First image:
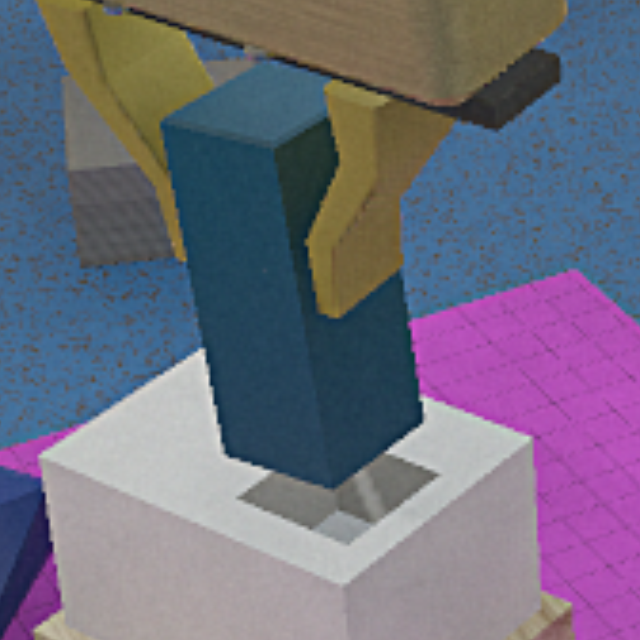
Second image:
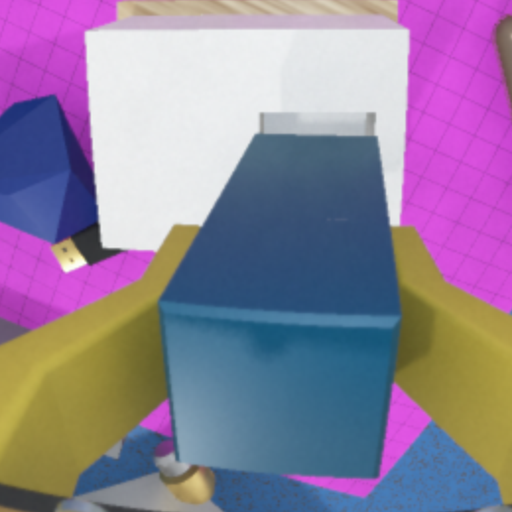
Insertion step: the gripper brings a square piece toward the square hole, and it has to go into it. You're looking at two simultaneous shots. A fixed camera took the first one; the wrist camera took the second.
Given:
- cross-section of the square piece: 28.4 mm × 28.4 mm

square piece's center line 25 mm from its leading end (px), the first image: x=306, y=334
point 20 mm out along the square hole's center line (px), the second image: x=319, y=197
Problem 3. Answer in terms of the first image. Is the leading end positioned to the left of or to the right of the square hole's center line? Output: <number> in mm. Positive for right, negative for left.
-1.8
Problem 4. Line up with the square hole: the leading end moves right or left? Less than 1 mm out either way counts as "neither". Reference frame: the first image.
right
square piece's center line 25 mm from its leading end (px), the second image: x=307, y=236
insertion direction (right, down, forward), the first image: [0.00, 0.86, 0.52]
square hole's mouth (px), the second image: x=316, y=167
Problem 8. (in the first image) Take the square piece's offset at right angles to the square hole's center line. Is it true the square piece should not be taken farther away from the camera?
No
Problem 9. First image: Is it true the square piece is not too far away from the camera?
Yes
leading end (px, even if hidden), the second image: x=315, y=190
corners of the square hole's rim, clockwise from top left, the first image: x=235, y=498, x=330, y=430, x=441, y=474, x=347, y=545
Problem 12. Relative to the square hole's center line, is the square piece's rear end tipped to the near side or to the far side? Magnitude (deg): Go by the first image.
4° to the far side
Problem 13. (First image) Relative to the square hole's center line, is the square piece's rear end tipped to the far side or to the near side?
far side
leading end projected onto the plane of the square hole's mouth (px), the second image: x=313, y=174
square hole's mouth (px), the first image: x=339, y=486
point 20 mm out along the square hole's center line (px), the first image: x=331, y=404
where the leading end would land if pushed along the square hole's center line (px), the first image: x=330, y=489
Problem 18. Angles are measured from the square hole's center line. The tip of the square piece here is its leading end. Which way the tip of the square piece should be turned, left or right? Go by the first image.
It should be turned to the left.
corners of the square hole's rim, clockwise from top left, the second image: x=259, y=112, x=375, y=111, x=371, y=219, x=260, y=219
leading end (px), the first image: x=325, y=442
